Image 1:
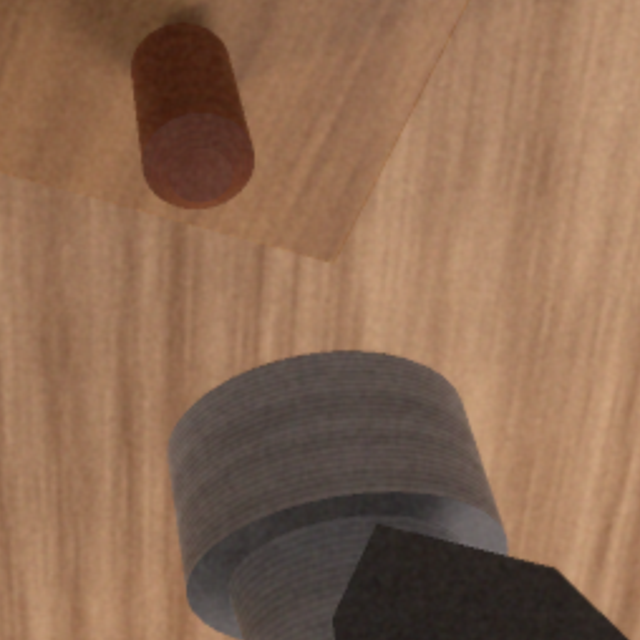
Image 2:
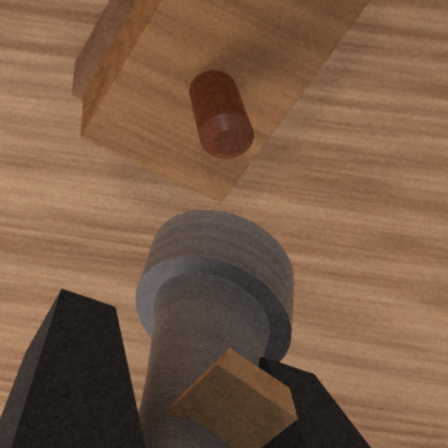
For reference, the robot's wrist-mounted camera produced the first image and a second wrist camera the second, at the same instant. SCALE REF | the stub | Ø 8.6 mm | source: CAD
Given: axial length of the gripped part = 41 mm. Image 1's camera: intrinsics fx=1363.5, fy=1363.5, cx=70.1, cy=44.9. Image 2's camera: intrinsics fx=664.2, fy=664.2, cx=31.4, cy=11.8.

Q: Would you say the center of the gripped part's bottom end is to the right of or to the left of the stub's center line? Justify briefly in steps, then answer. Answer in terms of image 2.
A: Leading end at (219, 266), stub at (228, 142)
Gap along the axis ≈ 23.2 mm
Pushed straight on, it lands at (197, 163)
Its miss has a component of 35.1 px left
Scale that way ≈ 6.35 px/mm
Offset = 35.1 / 6.35 = 5.5 mm
So: left

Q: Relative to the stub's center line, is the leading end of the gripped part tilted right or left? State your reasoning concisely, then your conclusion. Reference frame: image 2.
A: Leading end at (219, 266)
20 mm back along its center line: (194, 398)
If it were straight, that would be at (250, 406)
The difference has a component of 52.3 px left
At about 9.77 px/mm, that's 52.3 / 9.77 = 5.4 mm
Its tail end leans asin(5.4 / 20) = 16° that way, so its leading end points right
So: right

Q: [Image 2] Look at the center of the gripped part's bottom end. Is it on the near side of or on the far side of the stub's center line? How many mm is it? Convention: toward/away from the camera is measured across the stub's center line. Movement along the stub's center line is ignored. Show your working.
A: Image 2: leading end at (219, 266), stub at (228, 142)
Image 1: leading end at (314, 434), stub at (201, 175)
Let g be the gap along the axis, d the offset away from image 2's camera, and s the offset to the right in image 2
s ≈ -5.5 mm
In image 2 it looks 14.9 mm out along the axis: 0.56 g + 0.83 d + 0.04 s = 14.9
In image 1 it looks 16.7 mm out along the axis: 0.54 g - 0.18 d - 0.82 s = 16.7
Solving: g = 23.4 mm, d = 2.4 mm
So: far side, 2.4 mm
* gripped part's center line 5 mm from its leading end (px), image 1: (331, 510)
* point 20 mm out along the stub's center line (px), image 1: (234, 350)
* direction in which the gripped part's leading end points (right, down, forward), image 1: [-0.07, -0.67, 0.74]
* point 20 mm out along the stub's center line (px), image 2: (254, 226)
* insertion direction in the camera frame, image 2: [0.11, -0.37, 0.92]
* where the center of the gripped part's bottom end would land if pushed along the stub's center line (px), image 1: (260, 219)

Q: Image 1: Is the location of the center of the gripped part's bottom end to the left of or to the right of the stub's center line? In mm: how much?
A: right, 3.7 mm

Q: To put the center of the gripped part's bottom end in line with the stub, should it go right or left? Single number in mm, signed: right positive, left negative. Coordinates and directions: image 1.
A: -3.7
